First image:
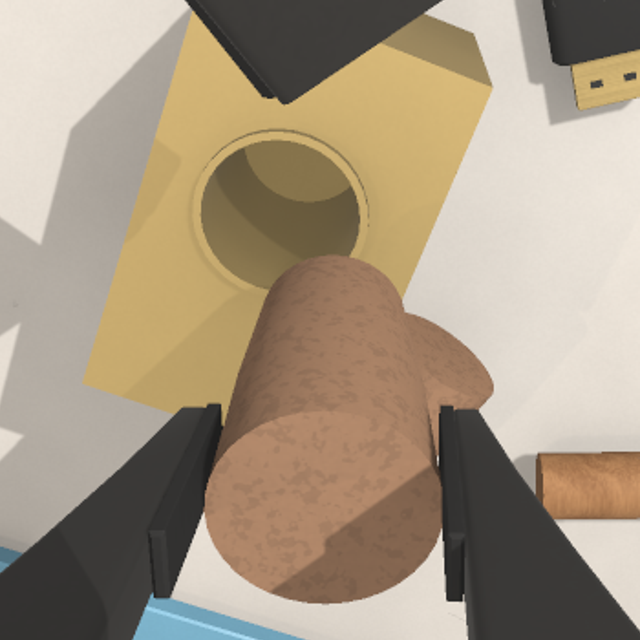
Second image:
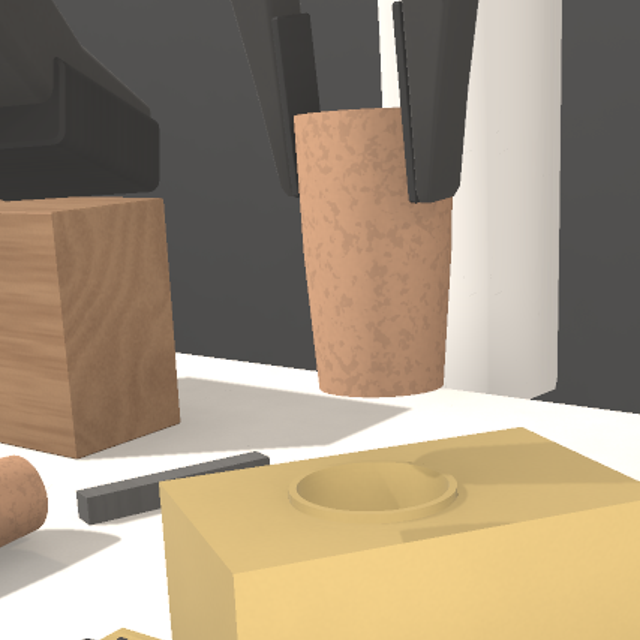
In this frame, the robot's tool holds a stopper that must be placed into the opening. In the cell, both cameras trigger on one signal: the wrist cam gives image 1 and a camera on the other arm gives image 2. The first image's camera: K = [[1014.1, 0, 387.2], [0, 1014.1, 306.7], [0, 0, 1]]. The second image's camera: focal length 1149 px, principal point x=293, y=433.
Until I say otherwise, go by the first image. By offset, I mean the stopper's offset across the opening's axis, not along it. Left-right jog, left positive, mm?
11.1 mm

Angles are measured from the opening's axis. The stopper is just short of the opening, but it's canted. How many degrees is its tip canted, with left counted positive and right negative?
+3°

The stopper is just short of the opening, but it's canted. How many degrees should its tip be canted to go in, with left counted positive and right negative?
-3°

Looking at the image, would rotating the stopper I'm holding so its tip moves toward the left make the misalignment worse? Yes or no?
Yes

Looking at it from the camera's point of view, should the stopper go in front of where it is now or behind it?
front

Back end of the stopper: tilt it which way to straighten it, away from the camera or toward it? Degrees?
Toward the camera, 2°

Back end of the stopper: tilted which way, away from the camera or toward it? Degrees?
Away from the camera, 2°
